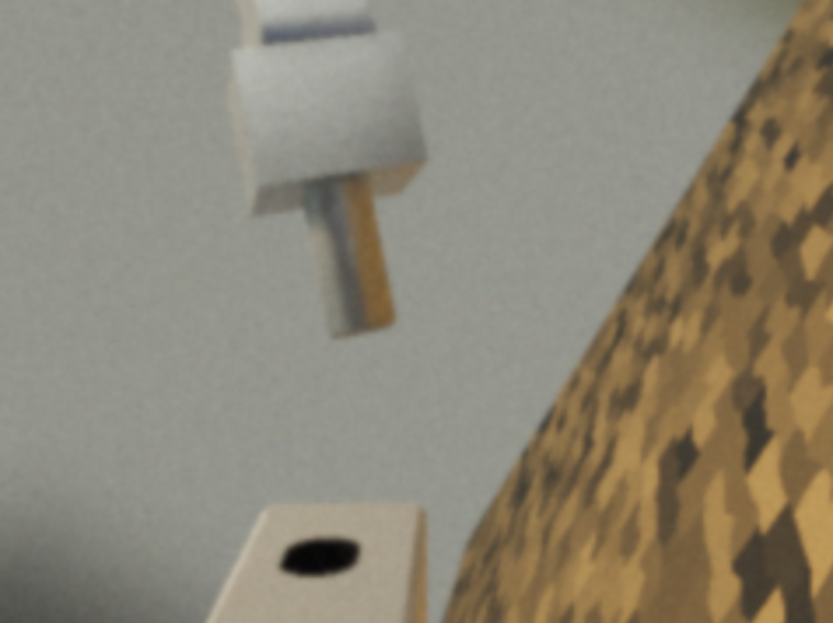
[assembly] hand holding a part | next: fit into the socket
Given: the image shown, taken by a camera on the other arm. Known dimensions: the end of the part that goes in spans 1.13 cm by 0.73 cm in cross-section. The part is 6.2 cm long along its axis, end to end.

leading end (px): [363, 331]
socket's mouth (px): [321, 556]
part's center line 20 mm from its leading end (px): [329, 160]
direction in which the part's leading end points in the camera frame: [0.21, 0.97, -0.08]
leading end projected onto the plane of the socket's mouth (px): [365, 550]

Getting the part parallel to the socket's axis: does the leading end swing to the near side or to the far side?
far side

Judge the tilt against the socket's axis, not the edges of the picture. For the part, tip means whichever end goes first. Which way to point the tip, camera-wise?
Away from the camera.

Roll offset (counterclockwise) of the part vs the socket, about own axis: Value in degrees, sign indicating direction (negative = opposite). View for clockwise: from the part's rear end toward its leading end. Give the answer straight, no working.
13.6

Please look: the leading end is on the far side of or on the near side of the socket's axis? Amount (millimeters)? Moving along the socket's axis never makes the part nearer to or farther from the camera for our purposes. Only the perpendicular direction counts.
1 mm to the far side

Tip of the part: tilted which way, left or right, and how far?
10.0° to the right

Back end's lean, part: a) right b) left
b

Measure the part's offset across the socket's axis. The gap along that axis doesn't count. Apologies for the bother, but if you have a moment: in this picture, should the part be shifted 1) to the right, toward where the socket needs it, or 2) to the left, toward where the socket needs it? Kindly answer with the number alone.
2

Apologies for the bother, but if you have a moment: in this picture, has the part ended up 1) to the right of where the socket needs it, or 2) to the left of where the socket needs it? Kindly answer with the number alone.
1
